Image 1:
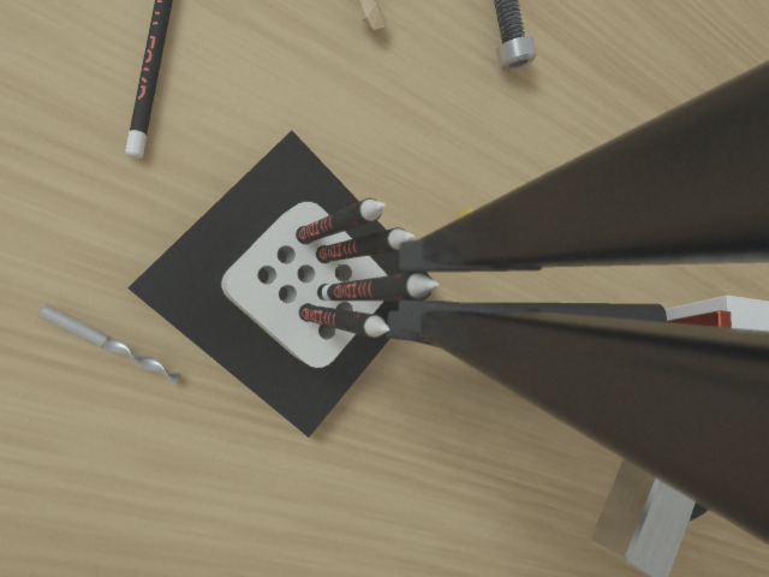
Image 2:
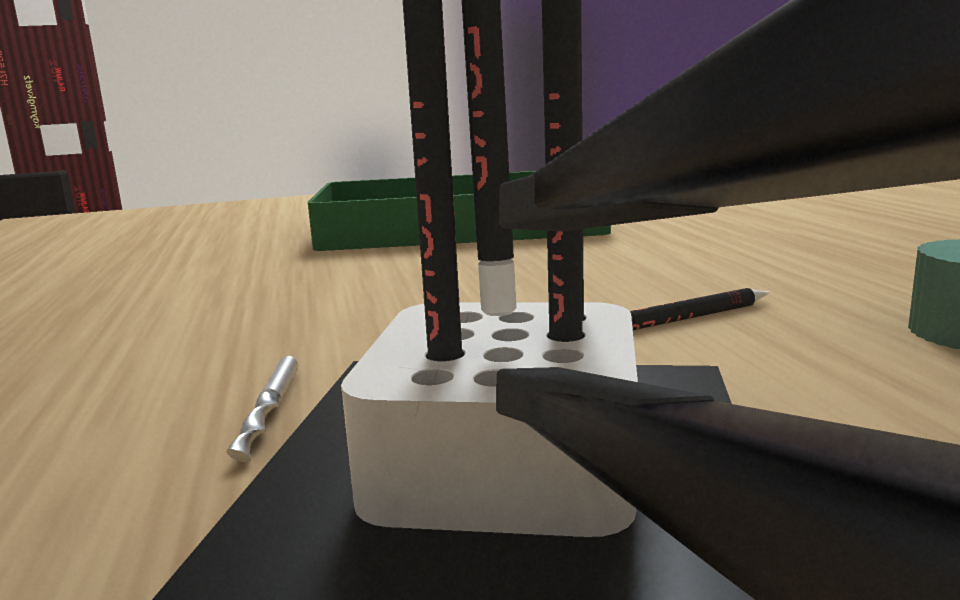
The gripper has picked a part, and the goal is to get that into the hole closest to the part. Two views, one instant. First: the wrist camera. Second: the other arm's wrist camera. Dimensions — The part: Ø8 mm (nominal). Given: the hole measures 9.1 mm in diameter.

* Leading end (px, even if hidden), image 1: (329, 292)
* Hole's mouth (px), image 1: (326, 292)
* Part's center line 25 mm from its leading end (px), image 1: (341, 291)
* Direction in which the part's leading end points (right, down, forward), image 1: [-0.32, 0.03, 0.95]
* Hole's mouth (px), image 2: (503, 354)
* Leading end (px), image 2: (499, 312)
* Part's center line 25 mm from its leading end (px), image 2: (492, 201)
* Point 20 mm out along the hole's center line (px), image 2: (499, 269)
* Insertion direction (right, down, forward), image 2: [0.05, 0.96, 0.29]
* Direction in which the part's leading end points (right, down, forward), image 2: [0.06, 0.97, 0.21]
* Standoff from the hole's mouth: 9.7 mm
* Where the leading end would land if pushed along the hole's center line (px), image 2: (500, 353)
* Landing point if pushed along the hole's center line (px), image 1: (324, 292)
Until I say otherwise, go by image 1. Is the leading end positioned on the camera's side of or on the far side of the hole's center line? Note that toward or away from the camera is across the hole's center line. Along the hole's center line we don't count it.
Camera's side
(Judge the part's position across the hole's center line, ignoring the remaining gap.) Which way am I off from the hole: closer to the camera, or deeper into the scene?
Closer to the camera.
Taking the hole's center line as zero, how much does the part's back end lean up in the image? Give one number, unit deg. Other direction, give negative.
2
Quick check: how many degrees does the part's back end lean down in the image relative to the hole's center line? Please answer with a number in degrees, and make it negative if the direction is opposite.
-2
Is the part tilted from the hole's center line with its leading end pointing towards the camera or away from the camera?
Away
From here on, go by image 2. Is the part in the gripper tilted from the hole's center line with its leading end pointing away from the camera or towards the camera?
Towards
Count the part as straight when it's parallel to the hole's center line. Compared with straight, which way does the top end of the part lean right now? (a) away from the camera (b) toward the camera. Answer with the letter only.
a
